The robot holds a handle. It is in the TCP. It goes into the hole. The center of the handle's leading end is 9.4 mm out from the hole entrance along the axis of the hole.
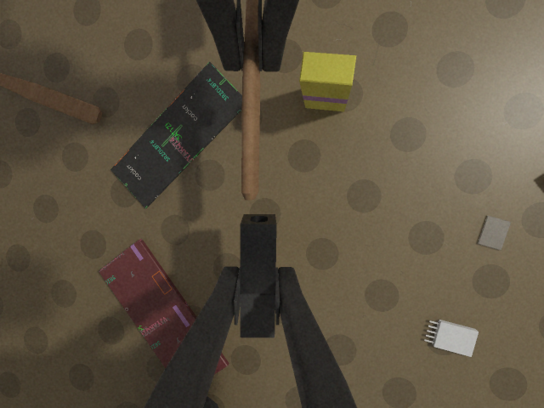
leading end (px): (250, 199)
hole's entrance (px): (259, 218)
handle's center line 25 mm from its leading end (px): (250, 152)
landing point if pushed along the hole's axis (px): (250, 216)

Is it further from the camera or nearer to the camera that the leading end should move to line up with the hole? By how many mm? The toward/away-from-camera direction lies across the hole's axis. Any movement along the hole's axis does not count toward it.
Can't tell exactly from this view: probably between 16.0 mm nearer and 5.0 mm nearer. A closer look or another angle would help.

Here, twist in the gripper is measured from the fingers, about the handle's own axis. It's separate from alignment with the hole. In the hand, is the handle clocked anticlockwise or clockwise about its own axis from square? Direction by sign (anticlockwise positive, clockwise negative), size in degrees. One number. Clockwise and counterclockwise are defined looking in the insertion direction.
-16

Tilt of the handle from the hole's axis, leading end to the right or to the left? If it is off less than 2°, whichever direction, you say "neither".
neither

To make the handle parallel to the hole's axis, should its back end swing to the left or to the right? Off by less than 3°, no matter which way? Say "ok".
ok

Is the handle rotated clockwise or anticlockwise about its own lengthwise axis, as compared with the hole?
clockwise

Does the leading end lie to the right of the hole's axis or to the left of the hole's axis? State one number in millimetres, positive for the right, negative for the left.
-4.8

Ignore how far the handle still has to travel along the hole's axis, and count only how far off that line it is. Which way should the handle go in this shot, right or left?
It should go right.
